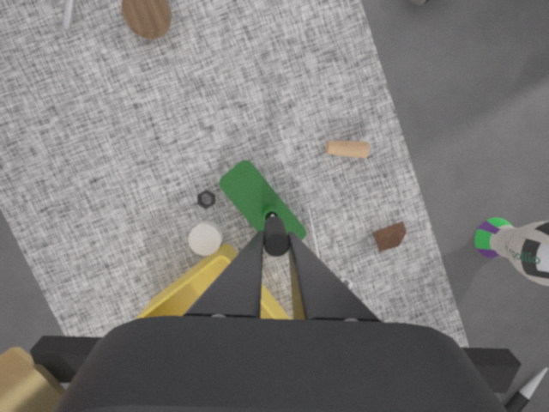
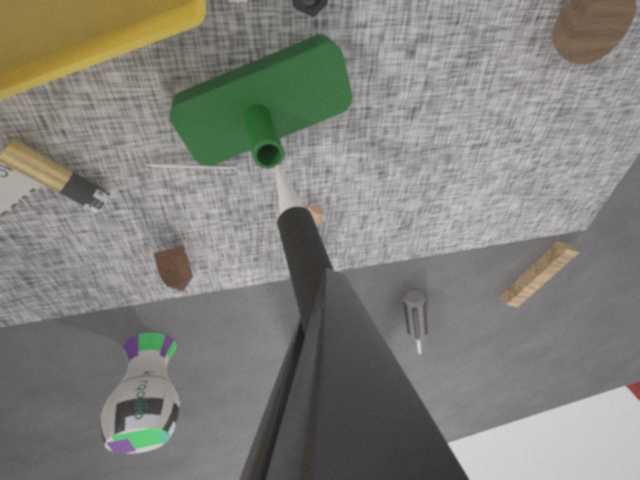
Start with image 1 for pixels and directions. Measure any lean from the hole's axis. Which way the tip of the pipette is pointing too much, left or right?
It points too much to the right.
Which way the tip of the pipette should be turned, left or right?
It should be turned to the left.
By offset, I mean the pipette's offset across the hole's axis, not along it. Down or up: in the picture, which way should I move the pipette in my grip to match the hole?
down
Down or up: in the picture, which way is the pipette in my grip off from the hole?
up
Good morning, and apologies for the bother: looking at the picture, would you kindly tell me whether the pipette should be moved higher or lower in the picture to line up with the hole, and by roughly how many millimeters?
Lower, by 2.9 mm
